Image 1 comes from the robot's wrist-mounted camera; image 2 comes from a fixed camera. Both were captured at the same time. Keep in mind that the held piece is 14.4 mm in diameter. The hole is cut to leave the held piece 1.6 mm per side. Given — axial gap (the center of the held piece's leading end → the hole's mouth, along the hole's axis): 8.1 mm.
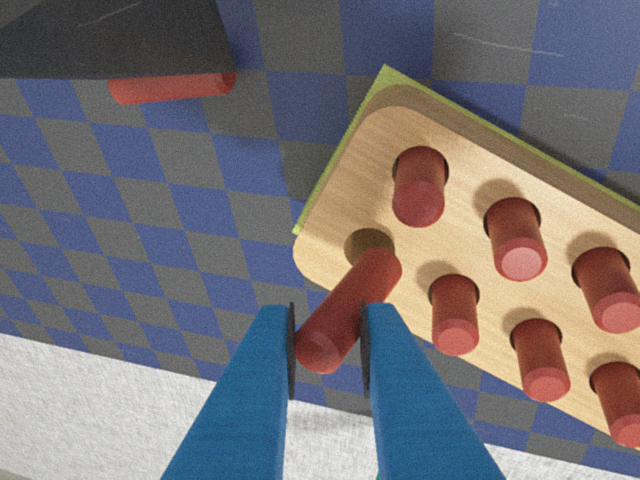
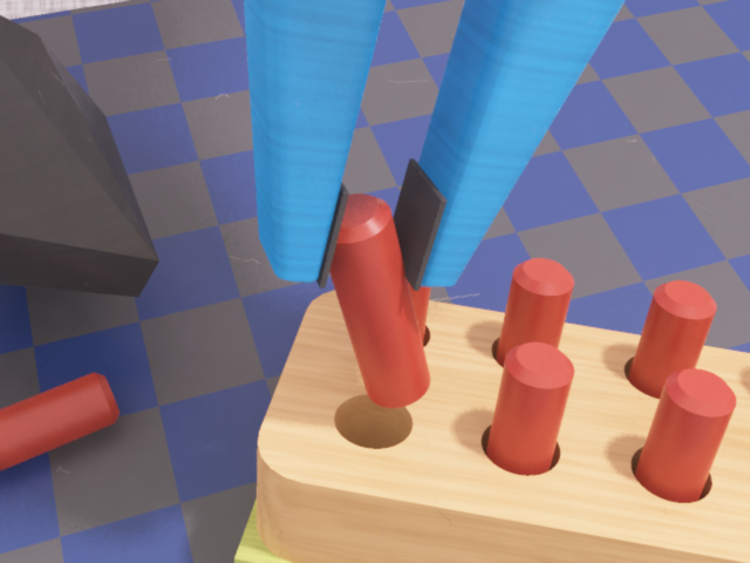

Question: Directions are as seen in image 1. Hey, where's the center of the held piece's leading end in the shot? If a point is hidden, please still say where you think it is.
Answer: (383, 263)

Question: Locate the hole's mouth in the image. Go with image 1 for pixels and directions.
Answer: (369, 250)

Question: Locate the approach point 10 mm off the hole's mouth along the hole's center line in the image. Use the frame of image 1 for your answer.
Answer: (366, 266)

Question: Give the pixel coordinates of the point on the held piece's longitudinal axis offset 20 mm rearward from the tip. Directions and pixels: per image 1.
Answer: (358, 296)

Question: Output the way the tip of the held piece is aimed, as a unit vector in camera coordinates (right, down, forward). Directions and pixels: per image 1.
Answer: [0.46, -0.45, 0.76]

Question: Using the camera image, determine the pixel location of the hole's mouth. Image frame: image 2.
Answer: (373, 420)

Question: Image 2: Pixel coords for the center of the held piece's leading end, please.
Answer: (399, 389)

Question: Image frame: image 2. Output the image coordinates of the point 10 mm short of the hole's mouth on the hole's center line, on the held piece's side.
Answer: (377, 386)

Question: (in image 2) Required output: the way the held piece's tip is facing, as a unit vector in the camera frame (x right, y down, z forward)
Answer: [0.19, 0.74, 0.65]

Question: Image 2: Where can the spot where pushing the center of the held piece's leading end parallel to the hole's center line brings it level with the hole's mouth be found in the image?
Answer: (396, 416)

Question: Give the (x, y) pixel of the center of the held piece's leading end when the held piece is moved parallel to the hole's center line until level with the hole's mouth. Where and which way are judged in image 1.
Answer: (385, 251)

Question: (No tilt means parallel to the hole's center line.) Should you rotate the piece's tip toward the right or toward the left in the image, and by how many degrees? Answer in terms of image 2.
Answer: Toward the left, 16°

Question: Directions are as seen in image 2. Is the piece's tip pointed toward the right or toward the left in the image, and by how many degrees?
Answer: Toward the right, 16°

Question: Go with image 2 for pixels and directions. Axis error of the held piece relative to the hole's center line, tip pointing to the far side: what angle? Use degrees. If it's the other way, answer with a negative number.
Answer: 8

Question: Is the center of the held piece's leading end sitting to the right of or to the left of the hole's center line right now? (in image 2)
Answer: Right

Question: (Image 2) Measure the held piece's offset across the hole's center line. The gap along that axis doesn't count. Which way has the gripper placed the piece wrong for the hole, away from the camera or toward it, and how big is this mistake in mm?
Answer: Away from the camera, 2 mm.

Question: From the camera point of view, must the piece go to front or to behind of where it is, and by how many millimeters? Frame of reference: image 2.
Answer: To front, 2 mm
